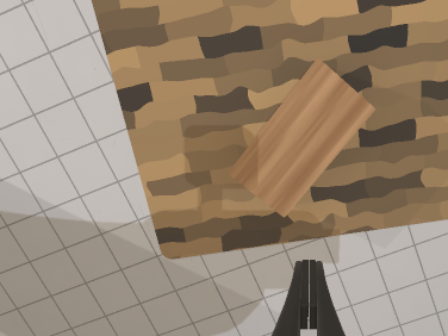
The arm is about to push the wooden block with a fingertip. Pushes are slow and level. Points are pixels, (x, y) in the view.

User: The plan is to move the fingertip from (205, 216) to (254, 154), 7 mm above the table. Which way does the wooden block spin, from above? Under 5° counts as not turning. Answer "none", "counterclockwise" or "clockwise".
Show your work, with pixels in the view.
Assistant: In the view, it goes mostly up.
The center of mass is at (300, 139).
The push's line passes left of the center of mass.
Pushing up, left of the center of mass, turns it clockwise.
Answer: clockwise
